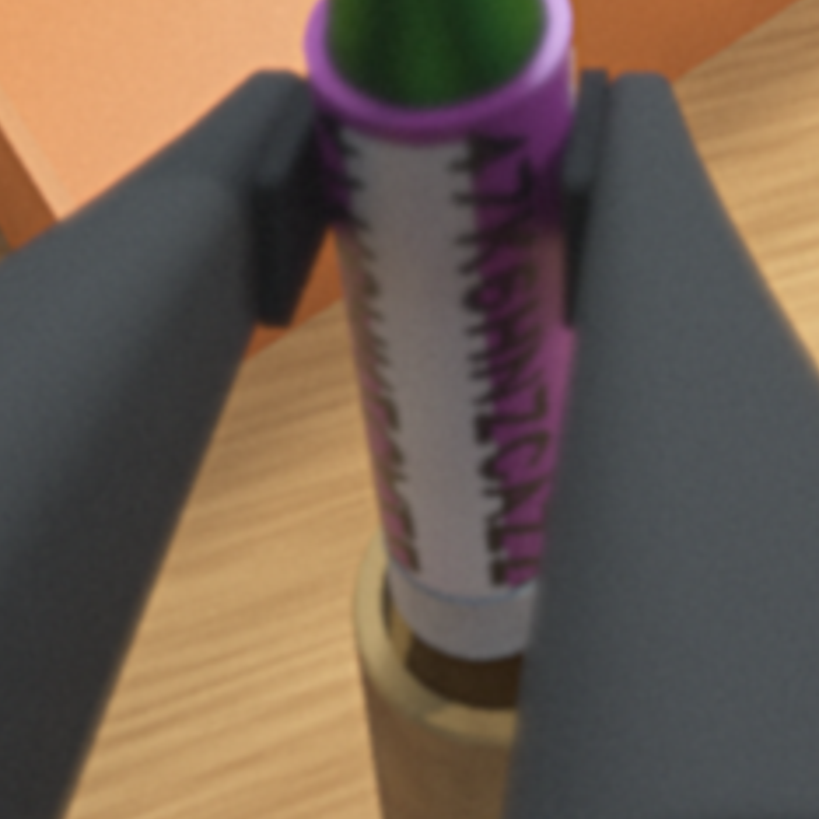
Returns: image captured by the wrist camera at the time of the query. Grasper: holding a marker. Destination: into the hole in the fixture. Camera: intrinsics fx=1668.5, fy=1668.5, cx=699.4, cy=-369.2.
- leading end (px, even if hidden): (492, 558)
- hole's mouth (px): (515, 577)
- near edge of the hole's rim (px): (526, 709)
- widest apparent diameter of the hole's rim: 275 px
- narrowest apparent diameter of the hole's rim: 242 px
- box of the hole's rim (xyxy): [380, 461, 648, 711]
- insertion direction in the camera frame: [0.01, 0.90, 0.43]
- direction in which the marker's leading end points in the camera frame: [-0.01, 0.86, 0.52]
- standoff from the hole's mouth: 0.0034 m
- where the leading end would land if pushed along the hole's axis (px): (495, 588)

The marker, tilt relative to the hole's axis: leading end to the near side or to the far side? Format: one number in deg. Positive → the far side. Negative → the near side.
+6

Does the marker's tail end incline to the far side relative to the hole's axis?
no

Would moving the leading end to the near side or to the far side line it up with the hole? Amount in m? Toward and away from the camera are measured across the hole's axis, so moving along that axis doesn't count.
far side, 0.0006 m
